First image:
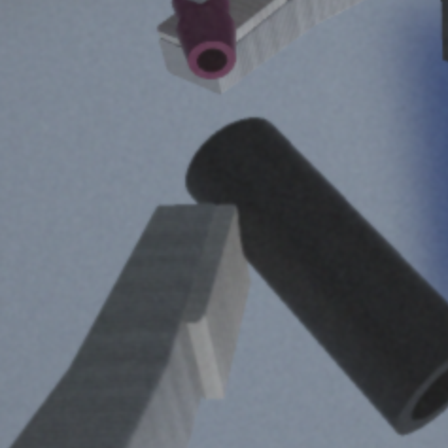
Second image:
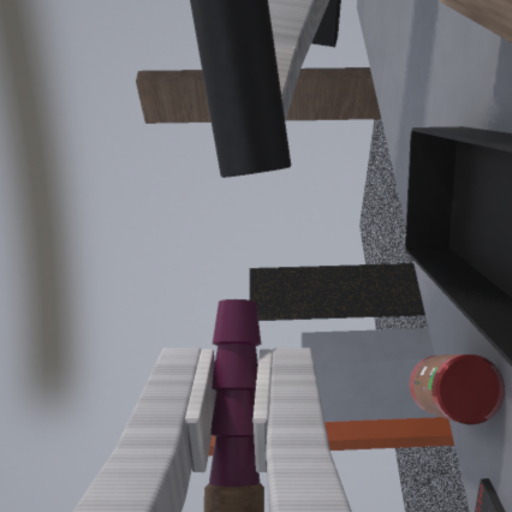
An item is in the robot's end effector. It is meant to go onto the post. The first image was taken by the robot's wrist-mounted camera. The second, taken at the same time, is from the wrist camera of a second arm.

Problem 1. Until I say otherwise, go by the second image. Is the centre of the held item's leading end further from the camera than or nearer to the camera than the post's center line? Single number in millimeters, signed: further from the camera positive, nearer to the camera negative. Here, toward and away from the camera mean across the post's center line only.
-0.3
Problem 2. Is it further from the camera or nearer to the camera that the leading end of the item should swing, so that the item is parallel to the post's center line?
nearer
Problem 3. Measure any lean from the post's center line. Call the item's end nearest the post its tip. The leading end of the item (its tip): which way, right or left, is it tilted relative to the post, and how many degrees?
Right, 10°
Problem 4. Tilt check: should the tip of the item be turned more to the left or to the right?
left
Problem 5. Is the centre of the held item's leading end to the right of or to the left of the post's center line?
right
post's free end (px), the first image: (212, 60)
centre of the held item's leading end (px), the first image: (231, 159)
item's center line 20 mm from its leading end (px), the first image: (339, 276)
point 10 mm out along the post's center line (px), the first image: (221, 108)
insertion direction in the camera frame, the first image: [-0.29, -0.67, 0.68]
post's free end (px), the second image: (237, 302)
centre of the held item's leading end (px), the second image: (256, 172)
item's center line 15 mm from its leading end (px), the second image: (241, 78)
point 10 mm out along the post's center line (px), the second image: (238, 243)
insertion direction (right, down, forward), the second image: [0.00, 0.99, -0.15]
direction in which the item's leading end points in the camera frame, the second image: [0.14, 0.95, 0.28]
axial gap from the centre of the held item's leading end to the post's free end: 22.5 mm
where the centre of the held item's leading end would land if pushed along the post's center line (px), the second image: (254, 302)
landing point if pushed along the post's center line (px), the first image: (208, 43)
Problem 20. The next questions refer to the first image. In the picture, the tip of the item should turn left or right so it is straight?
right
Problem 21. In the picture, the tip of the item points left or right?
left
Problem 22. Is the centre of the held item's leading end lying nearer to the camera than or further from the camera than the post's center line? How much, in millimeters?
2.8 mm nearer
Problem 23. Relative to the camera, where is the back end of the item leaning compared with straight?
Away from the camera
